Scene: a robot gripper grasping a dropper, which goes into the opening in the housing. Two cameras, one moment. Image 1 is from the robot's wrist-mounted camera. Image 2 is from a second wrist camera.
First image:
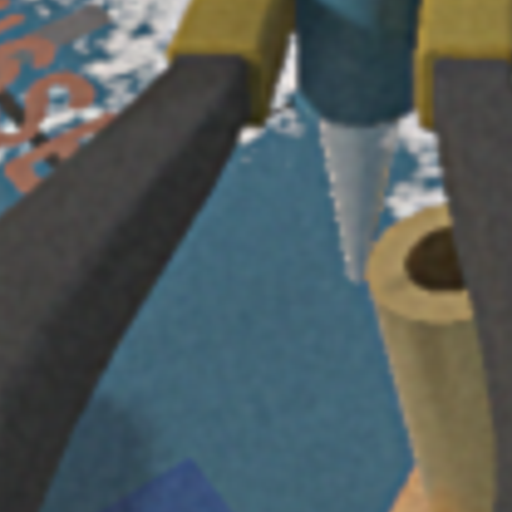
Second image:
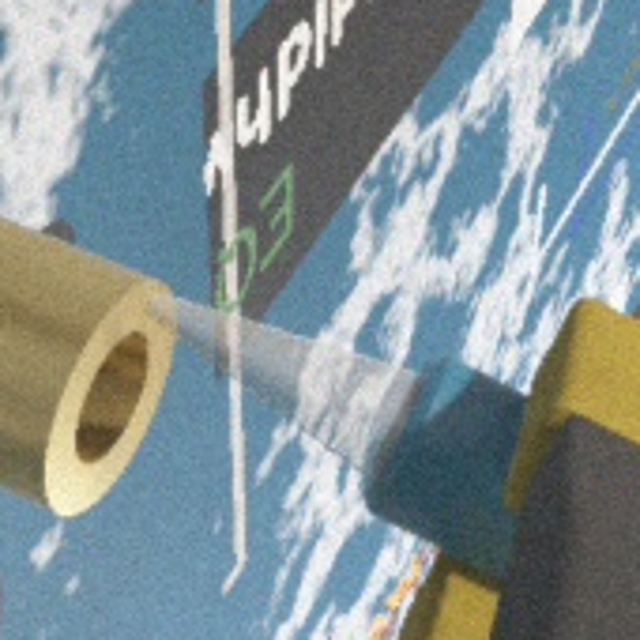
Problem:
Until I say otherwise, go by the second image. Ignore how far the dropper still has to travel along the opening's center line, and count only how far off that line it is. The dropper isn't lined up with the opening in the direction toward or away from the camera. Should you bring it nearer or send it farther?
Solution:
Farther

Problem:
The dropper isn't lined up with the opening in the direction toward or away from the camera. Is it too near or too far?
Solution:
Too near

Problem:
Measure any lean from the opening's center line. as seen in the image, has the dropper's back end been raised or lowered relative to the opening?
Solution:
it's been lowered.

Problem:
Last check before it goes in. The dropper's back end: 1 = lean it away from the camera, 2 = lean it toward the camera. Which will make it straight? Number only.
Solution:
2
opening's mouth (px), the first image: (453, 258)
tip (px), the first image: (357, 279)
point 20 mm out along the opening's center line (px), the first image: (421, 118)
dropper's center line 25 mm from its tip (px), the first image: (359, 63)
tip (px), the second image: (150, 301)
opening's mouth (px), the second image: (113, 398)
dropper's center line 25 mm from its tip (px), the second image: (452, 455)
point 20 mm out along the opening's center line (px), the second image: (347, 497)
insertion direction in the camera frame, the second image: [-0.92, -0.38, 0.11]
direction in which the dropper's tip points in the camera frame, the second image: [-0.87, -0.45, -0.21]
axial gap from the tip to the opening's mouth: 2.6 mm
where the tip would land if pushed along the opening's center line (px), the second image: (119, 288)
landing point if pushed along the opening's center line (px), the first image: (362, 296)

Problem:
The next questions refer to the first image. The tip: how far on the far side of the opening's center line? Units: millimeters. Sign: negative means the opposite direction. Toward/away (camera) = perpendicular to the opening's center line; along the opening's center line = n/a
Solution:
-2.3

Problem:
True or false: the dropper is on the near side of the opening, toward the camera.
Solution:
True
